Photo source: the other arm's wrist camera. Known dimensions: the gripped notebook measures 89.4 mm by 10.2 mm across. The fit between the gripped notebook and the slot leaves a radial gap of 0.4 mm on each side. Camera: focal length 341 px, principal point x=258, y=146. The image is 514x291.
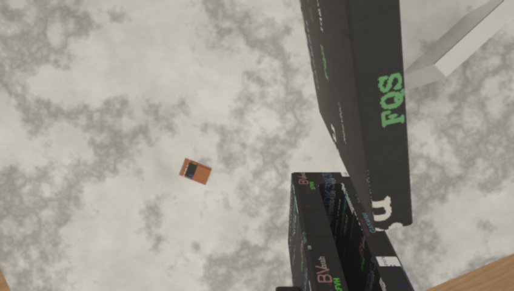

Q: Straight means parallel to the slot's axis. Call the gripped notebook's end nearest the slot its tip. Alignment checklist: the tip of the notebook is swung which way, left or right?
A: right

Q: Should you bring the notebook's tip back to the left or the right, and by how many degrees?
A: The left, 13°

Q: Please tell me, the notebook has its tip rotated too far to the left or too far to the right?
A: Too far to the right.

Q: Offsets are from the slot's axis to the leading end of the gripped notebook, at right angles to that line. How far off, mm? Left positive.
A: 7.2 mm

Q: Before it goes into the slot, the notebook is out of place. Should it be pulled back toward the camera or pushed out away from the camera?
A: Pulled back
